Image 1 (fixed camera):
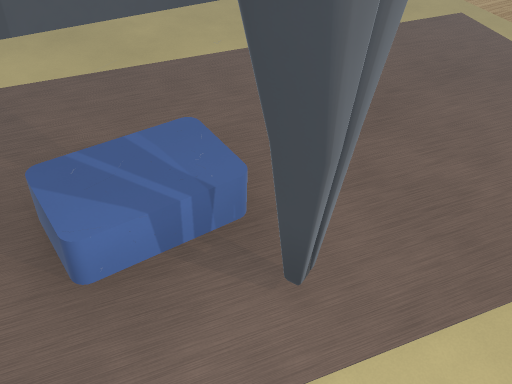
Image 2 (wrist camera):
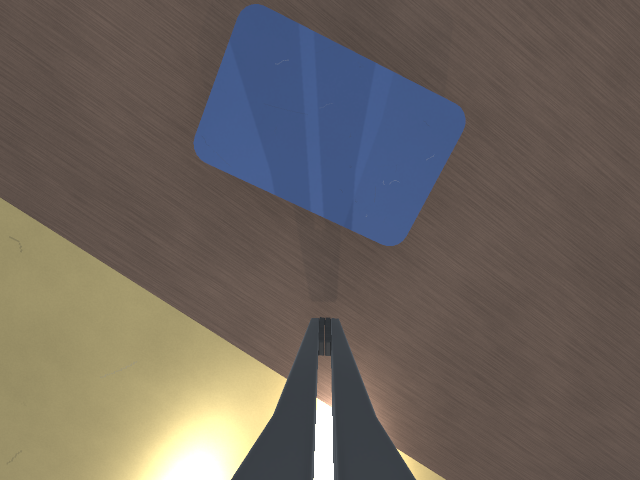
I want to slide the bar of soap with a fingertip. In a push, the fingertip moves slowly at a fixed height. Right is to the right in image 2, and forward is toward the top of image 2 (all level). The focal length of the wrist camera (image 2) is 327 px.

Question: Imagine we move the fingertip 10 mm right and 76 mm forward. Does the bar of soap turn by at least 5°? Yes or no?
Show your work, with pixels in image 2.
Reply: The push goes from (324, 323) to (351, 133).
In image 2, it goes mostly up.
The center of mass is at (327, 137).
The push's line passes right of the center of mass.
Pushing up, right of the center of mass, turns it counterclockwise.
Answer: Yes
